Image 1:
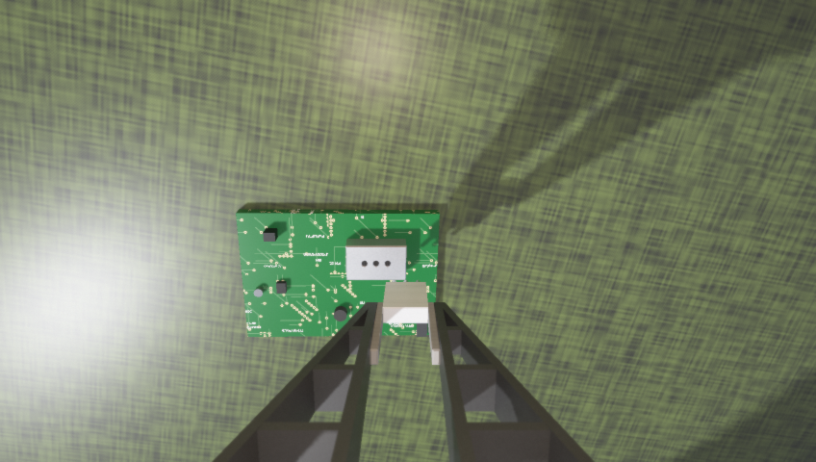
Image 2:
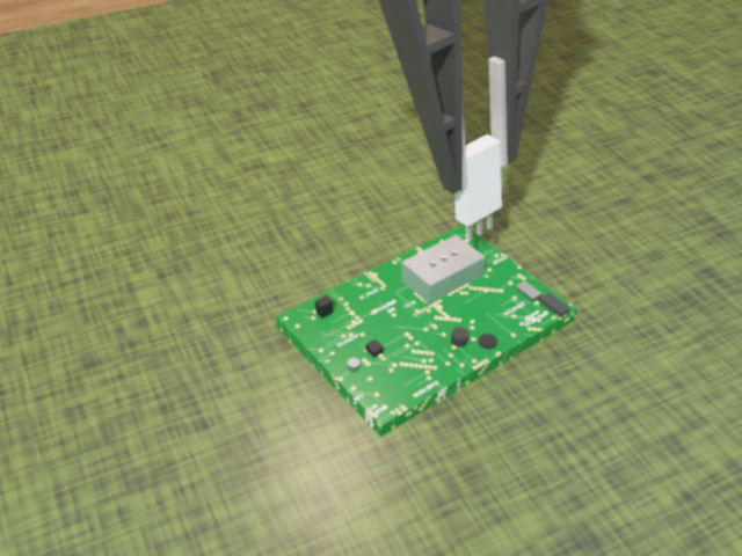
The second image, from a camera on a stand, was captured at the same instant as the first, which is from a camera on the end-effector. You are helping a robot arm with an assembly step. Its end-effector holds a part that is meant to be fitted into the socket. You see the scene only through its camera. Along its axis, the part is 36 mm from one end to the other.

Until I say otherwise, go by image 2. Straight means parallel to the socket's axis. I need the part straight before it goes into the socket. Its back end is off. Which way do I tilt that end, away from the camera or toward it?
Toward the camera.
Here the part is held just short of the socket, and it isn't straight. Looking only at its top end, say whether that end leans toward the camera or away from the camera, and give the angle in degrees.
Away from the camera, 2°
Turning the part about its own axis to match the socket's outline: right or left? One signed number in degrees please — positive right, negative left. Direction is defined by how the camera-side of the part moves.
-1
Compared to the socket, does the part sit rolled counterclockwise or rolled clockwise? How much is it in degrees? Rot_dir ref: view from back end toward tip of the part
Counterclockwise, 1 deg
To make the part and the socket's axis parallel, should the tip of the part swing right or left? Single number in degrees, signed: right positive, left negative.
-7
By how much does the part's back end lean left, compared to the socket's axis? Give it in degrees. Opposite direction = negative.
7
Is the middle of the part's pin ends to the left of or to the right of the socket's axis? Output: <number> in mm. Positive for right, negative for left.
12
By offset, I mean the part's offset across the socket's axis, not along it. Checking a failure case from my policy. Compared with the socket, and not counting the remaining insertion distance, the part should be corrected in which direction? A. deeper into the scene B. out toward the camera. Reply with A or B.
B
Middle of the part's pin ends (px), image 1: (405, 282)
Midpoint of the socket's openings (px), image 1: (376, 263)
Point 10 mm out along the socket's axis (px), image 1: (376, 273)
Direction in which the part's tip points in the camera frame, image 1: [0.00, -0.23, 0.97]
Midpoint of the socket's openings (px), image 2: (443, 258)
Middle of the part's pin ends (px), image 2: (479, 232)
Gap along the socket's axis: 9 mm
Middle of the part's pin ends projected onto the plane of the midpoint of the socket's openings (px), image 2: (477, 252)
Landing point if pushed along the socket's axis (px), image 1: (404, 273)
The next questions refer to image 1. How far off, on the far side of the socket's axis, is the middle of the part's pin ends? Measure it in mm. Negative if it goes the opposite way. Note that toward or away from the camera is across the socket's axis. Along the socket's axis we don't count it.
6
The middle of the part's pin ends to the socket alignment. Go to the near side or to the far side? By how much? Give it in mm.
Near side, 6 mm
